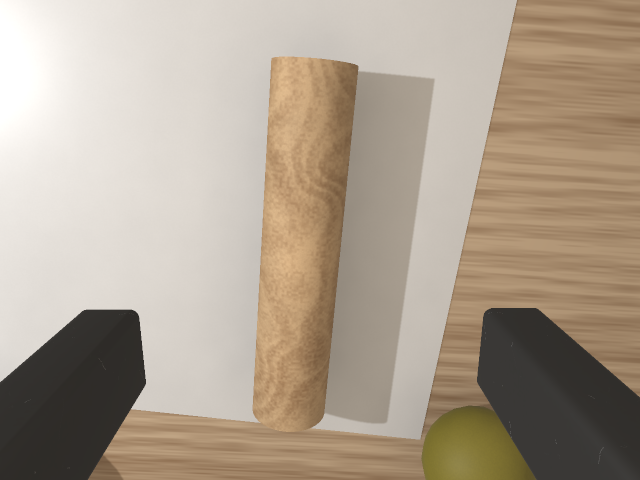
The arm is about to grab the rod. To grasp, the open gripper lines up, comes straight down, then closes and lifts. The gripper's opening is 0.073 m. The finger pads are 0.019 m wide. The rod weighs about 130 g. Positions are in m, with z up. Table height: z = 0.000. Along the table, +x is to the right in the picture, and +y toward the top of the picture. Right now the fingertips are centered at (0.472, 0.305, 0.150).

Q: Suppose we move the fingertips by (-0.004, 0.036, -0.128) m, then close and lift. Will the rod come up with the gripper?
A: Yes.

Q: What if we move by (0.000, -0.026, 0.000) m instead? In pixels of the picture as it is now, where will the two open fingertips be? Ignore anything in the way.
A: (154, 449) and (469, 446)

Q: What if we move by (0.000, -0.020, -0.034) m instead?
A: (189, 355) and (434, 353)

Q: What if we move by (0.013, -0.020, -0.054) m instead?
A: (242, 325) and (457, 324)

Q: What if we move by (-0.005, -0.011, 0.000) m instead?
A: (127, 391) and (453, 389)
